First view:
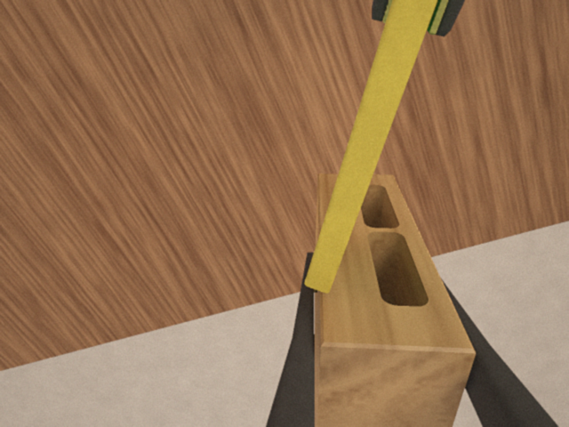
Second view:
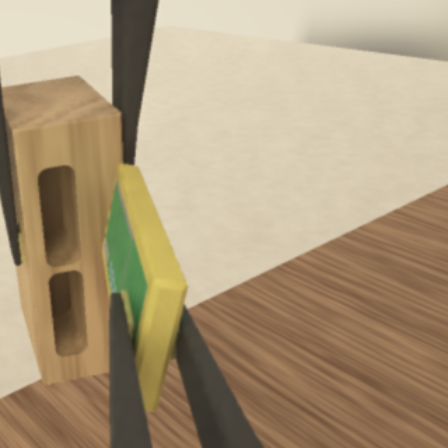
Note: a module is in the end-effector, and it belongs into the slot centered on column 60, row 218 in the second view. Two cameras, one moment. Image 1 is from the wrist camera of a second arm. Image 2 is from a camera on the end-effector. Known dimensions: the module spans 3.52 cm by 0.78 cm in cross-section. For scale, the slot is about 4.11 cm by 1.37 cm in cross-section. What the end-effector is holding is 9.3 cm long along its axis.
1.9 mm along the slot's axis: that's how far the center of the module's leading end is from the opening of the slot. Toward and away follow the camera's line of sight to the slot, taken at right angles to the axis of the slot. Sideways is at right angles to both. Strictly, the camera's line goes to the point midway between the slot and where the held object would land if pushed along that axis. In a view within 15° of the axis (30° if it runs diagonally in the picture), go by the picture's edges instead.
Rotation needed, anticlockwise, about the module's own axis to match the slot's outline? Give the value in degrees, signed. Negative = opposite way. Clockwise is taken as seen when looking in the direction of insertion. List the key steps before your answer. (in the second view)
Across its tip, its midline runs from (112, 208) to (126, 210)
Matched to the slot, that would run from (112, 209) to (126, 208)
So it's rolled about 13° clockwise
=> 13
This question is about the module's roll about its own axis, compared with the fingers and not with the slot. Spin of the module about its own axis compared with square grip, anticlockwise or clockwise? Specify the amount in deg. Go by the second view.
Clockwise, 7 deg
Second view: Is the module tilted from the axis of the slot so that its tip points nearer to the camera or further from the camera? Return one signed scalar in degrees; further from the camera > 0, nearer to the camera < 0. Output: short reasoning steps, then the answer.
Tip at (119, 209)
50 mm back along its center line: (134, 268)
If it were straight, that would be at (170, 279)
The difference has a component of 24.3 px nearer to the camera
At about 2.75 px/mm, that's 24.3 / 2.75 = 8.8 mm
Its rear end leans asin(8.8 / 50) = 10° that way, so its tip points further from the camera
=> 10
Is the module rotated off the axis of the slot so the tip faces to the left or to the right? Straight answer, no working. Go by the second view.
Right
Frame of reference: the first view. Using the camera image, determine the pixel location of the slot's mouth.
(394, 263)
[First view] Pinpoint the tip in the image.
(327, 257)
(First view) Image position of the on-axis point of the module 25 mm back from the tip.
(349, 195)
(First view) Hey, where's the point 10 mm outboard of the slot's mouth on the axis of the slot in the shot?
(398, 238)
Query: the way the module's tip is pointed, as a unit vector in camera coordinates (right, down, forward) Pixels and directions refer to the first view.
[-0.19, 0.80, 0.56]
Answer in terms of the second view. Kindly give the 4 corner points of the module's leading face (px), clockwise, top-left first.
(120, 166), (135, 168), (118, 250), (104, 248)
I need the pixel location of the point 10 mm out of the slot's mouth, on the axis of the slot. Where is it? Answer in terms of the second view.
(66, 230)
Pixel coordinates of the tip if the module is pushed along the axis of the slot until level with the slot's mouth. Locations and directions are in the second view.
(118, 207)
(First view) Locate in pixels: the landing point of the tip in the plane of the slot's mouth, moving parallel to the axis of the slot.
(327, 262)
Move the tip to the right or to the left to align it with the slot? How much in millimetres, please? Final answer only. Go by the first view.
Right, 21.8 mm
